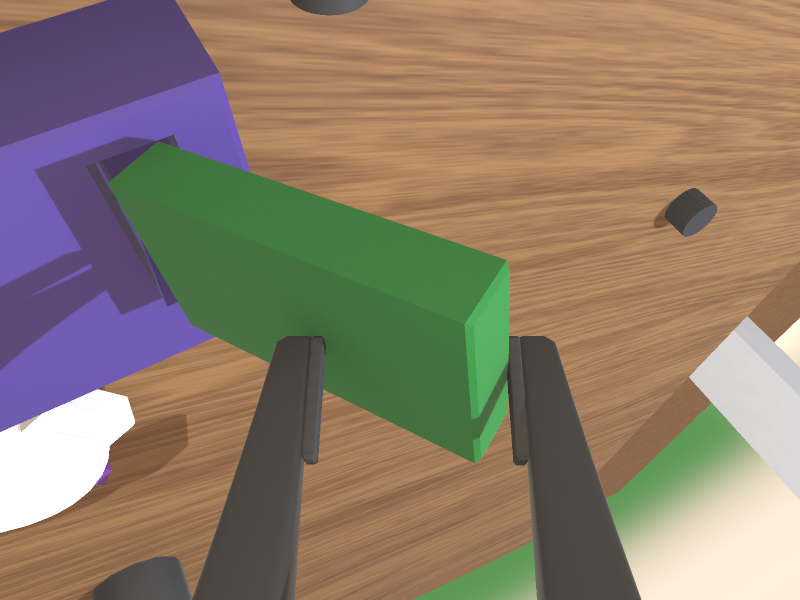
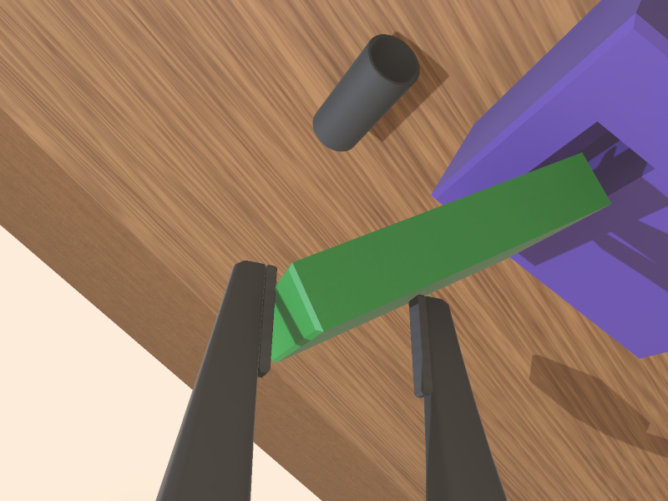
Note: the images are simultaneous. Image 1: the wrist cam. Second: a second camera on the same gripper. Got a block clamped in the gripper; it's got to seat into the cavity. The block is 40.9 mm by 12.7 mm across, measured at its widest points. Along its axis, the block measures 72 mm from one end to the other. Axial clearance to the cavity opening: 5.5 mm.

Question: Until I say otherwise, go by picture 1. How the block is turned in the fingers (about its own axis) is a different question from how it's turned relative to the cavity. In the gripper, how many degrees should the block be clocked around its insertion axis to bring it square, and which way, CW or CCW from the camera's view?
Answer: 11° CW
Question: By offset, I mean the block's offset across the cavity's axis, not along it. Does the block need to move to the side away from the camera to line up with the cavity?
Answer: Yes
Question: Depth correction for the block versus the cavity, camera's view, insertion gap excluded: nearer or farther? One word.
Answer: farther
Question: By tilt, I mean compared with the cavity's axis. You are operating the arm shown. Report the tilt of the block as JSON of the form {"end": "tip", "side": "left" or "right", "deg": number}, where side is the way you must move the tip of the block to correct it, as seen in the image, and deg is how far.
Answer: {"end": "tip", "side": "right", "deg": 31}
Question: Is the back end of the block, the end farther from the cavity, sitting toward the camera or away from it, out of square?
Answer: Toward the camera
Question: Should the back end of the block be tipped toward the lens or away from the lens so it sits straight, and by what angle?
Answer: Away from the lens, 8°
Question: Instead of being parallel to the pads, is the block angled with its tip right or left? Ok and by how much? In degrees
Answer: Left, 59°
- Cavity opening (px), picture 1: (170,230)
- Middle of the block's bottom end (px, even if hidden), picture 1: (173,240)
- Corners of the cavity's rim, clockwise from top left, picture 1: (85,166), (173,134), (233,278), (167,306)
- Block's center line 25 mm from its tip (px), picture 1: (267,280)
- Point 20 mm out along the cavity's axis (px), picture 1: (199,297)
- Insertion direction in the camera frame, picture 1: [-0.47, -0.71, 0.52]
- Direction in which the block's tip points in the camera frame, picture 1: [-0.85, -0.34, 0.41]
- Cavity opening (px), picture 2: (553,192)
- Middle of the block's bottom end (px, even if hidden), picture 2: (540,212)
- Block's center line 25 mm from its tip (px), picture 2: (462,245)
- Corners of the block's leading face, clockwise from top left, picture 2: (487,220), (584,156), (609,200), (506,255)
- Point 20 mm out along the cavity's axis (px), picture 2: (528,249)
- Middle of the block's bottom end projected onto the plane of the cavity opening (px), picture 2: (546,197)
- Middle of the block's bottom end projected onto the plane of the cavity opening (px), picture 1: (165,222)
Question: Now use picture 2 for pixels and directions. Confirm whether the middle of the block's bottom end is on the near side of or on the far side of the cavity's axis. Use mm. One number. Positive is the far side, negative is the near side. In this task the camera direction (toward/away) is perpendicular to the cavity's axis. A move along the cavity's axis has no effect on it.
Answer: 2.3
